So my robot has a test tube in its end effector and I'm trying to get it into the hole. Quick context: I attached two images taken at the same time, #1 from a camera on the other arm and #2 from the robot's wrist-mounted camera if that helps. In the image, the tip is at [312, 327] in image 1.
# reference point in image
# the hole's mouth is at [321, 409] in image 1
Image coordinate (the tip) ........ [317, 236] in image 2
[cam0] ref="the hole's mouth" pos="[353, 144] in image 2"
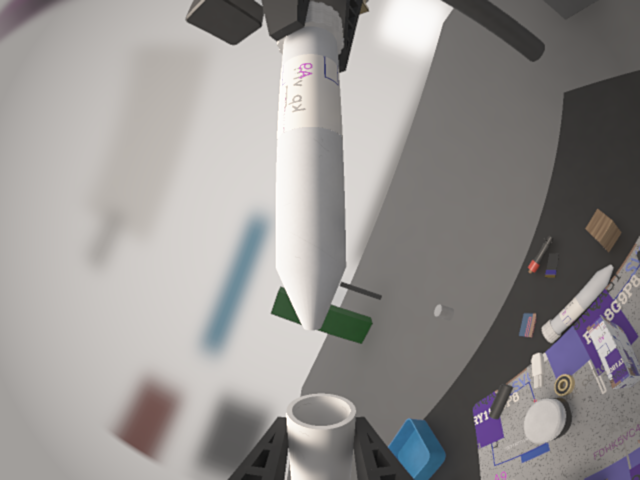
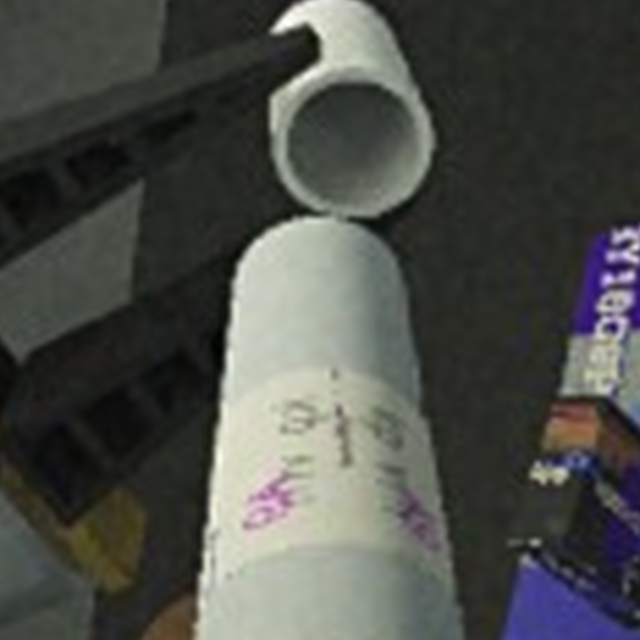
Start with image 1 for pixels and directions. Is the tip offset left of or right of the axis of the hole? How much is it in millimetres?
left, 3 mm

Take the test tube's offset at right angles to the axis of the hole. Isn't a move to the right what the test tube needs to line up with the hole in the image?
Yes

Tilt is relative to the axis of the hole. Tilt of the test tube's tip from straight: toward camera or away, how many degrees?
Away, 2°

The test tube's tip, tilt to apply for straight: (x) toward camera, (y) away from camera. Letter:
x

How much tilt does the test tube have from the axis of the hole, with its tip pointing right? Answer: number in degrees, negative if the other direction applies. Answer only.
1

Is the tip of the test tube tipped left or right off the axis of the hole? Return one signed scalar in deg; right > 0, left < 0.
1

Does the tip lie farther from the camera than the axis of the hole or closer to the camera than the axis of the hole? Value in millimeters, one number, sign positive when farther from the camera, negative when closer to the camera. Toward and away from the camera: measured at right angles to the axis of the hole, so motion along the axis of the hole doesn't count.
-7

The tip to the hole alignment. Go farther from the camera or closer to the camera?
farther
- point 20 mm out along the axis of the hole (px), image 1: [321, 361]
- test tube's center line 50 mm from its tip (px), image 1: [310, 160]
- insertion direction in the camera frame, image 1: [0.00, 1.00, -0.08]
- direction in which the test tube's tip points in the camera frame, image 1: [0.01, 1.00, -0.04]
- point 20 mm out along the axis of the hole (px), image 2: [364, 187]
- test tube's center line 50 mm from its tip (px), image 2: [323, 426]
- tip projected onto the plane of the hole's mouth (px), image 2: [306, 155]
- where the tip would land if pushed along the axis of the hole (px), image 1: [313, 420]
